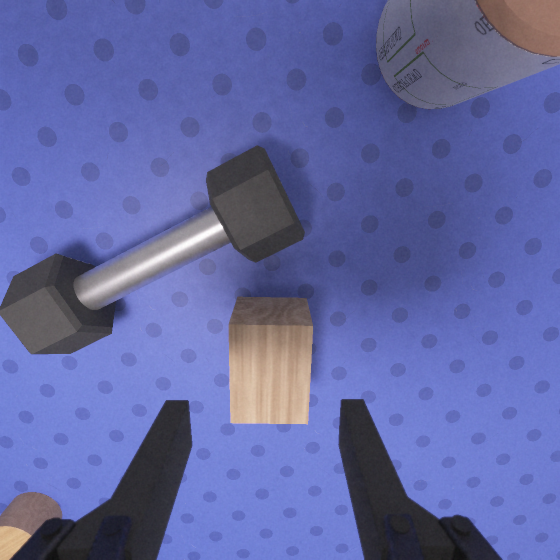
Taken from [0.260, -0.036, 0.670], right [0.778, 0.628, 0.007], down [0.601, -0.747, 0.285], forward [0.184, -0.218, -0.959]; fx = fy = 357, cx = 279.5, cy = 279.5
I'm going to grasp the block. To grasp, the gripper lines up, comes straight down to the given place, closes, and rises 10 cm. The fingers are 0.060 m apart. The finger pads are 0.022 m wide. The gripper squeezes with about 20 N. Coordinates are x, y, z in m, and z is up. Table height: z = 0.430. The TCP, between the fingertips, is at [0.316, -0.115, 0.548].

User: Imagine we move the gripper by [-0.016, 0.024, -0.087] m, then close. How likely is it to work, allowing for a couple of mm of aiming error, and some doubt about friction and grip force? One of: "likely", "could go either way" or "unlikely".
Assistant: unlikely

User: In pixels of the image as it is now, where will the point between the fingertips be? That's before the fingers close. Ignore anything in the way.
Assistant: [274, 289]

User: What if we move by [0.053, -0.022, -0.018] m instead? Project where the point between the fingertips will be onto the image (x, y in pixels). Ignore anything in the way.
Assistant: [322, 484]

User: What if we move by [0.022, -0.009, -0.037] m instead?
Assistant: [290, 409]

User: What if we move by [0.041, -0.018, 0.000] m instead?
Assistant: [313, 500]

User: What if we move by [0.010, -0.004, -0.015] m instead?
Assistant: [278, 419]
